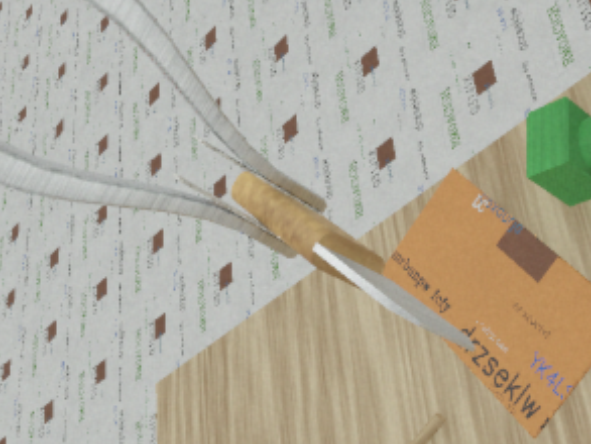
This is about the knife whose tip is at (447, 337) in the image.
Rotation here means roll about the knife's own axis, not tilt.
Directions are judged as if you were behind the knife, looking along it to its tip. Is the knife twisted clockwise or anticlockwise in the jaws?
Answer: Clockwise
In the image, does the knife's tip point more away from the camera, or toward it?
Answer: Toward
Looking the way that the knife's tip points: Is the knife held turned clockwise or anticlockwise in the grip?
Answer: Clockwise
